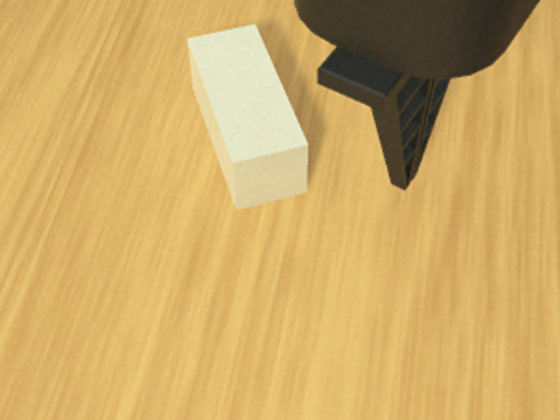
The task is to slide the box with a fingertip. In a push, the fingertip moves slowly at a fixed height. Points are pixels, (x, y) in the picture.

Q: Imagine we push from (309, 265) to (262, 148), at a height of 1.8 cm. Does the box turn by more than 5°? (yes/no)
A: no
